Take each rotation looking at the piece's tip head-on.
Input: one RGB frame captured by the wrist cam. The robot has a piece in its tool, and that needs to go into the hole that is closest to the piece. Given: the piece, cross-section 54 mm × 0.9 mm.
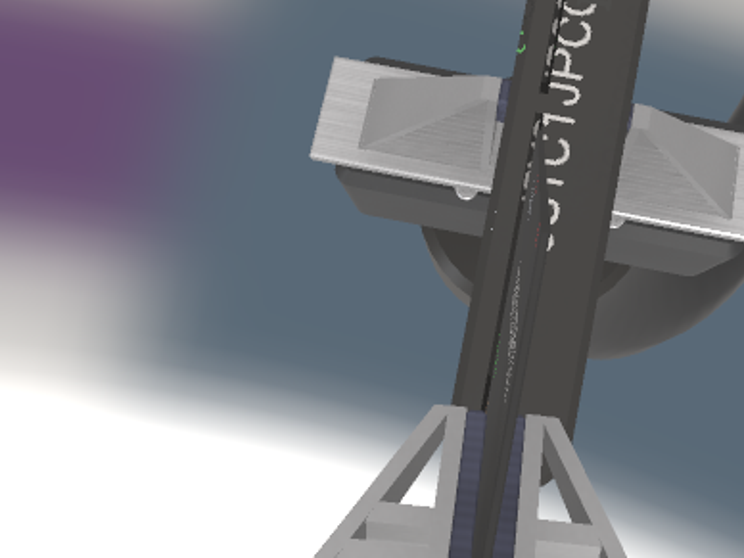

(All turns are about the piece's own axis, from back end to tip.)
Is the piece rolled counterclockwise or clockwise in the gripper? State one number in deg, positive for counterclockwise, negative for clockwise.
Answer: 4.4
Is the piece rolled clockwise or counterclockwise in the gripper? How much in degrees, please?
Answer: 4.4° counterclockwise
